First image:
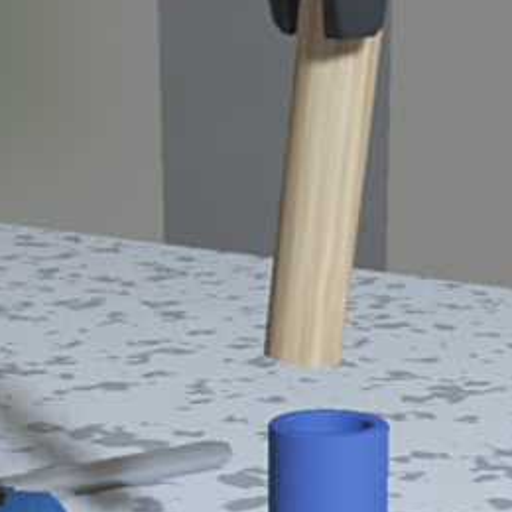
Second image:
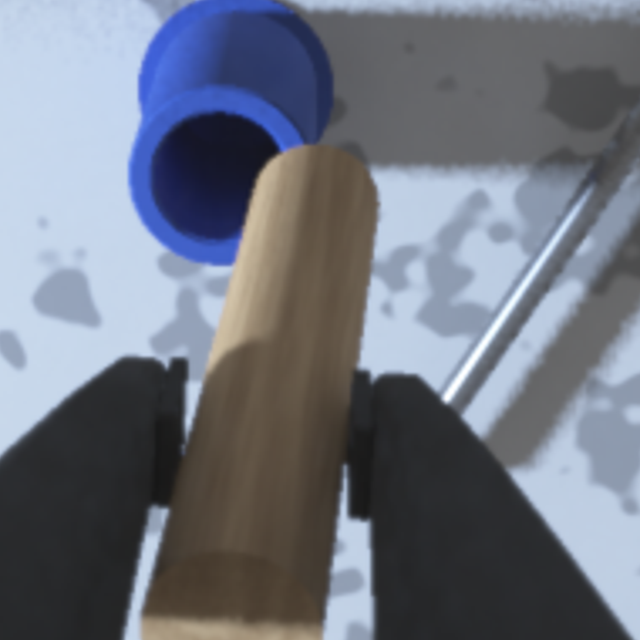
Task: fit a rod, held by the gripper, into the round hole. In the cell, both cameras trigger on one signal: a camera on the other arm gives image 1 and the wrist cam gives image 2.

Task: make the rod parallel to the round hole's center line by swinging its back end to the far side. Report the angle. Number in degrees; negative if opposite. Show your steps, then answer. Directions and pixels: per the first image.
If it were straight, the rod would be seen about 79° from end-on
It's seen about 78° from end-on
Its back end leans 79 - 78 = 1° to the near side, so its tip points to the far side
Answer: 1
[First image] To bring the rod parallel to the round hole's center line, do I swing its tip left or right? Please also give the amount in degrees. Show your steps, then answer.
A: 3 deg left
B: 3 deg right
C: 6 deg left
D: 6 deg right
Tip at (301, 357)
30 mm back along its center line: (323, 166)
If it were straight, that would be at (302, 164)
The difference has a component of 21.5 px right
At about 6.46 px/mm, that's 21.5 / 6.46 = 3.3 mm
Its back end leans asin(3.3 / 30) = 6° that way, so its tip points left
Answer: D
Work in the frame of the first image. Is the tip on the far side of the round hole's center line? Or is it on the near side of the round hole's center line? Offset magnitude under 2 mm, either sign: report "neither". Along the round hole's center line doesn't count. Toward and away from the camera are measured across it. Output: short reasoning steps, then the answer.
The first image: tip at (301, 357), round hole at (328, 422)
The second image: tip at (316, 203), round hole at (220, 177)
Let g be the gap along the axis, d the offset away from the first image's camera, and s the offset to the right in the first image
s ≈ -4.4 mm
In the first image it looks 10.3 mm out along the axis: 0.97 g + 0.23 d = 10.3
In the second image it looks 9.8 mm across the axis (right is positive): 0.95 d - 0.31 s = 9.8
Solving: g = 8.5 mm, d = 8.9 mm
Answer: Far side
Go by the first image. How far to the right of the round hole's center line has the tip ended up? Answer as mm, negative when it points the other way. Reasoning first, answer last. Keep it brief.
Tip at (301, 357), round hole at (328, 422)
Gap along the axis ≈ 8.5 mm
Pushed straight in, it lands at (301, 409)
Its miss has a component of 27.3 px left
Scale that way ≈ 6.22 px/mm
Offset = 27.3 / 6.22 = 4.4 mm
Answer: -4.4
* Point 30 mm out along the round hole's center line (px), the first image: (330, 228)
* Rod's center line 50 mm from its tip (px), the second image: (270, 435)
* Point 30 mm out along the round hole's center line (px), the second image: (205, 267)
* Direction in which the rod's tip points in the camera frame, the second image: [0.13, -0.42, 0.90]
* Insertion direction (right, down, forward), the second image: [0.07, -0.33, 0.94]
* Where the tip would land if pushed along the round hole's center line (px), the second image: (317, 180)
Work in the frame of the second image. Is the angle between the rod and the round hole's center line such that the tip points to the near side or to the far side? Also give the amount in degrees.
Near side, 6 deg
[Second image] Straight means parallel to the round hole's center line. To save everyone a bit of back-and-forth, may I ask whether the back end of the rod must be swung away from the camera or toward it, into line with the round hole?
Toward
